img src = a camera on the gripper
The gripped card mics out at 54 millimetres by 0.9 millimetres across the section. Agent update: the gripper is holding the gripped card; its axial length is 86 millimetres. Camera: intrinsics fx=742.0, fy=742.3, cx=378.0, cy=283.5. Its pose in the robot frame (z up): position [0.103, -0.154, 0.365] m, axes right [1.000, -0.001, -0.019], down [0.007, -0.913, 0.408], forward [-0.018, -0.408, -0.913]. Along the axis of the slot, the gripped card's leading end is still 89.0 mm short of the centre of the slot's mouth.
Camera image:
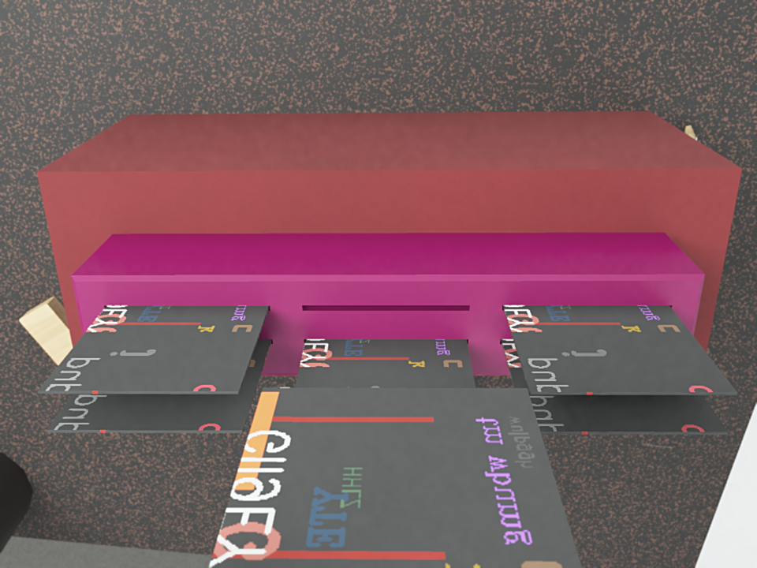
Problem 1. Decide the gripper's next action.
Move the gripped card 2 mm to the left and 25 mm away from the viewer. Then slide it straight in.
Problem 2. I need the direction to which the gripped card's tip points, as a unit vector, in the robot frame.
[0.00, 0.00, -1.00]
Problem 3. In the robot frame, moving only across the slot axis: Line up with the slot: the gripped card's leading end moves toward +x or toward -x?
-x
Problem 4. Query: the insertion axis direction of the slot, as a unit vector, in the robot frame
[0.00, 0.00, -1.00]
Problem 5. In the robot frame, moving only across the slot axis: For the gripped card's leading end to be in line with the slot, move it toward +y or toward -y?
-y
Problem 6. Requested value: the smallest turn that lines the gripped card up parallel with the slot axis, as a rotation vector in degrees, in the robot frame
[0, 0, 0]
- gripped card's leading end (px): (394, 389)
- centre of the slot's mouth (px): (385, 308)
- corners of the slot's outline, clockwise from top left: (303, 305), (468, 305), (468, 310), (303, 310)
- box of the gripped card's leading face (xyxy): [270, 387, 520, 391]
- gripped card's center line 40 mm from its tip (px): (394, 527)
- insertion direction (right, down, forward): [0.02, -0.41, 0.91]
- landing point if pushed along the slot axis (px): (394, 237)
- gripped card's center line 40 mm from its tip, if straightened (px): (394, 527)
